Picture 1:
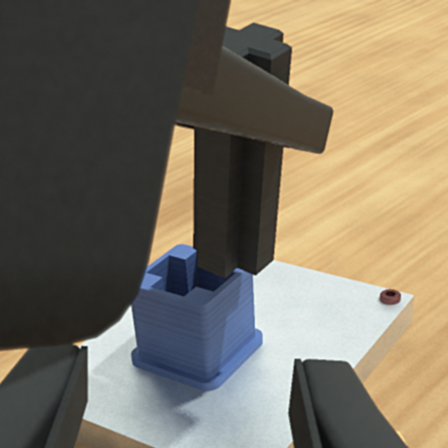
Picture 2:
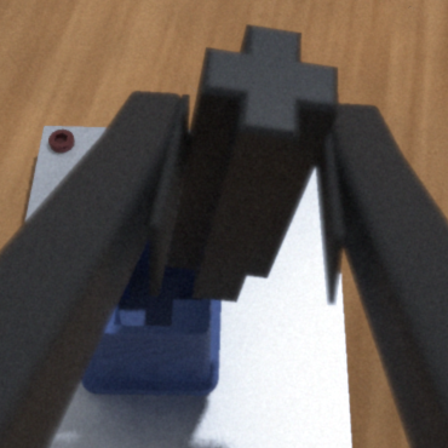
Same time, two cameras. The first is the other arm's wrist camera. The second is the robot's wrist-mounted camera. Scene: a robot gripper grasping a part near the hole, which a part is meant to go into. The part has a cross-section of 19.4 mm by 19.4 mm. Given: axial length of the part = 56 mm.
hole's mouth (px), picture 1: (190, 272)
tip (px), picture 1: (232, 257)
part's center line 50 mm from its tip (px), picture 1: (242, 66)
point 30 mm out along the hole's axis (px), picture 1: (180, 167)
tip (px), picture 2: (218, 254)
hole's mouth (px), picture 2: (147, 273)
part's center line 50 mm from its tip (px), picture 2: (264, 101)
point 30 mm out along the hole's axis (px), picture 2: (137, 190)
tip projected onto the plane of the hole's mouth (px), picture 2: (217, 275)
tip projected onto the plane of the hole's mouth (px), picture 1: (234, 284)
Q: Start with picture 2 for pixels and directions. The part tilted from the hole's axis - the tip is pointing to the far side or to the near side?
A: far side
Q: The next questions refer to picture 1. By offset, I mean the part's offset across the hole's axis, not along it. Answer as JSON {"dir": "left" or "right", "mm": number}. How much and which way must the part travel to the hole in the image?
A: {"dir": "left", "mm": 11.4}
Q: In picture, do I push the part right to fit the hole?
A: No
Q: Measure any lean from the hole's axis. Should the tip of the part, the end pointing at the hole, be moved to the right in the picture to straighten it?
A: Yes
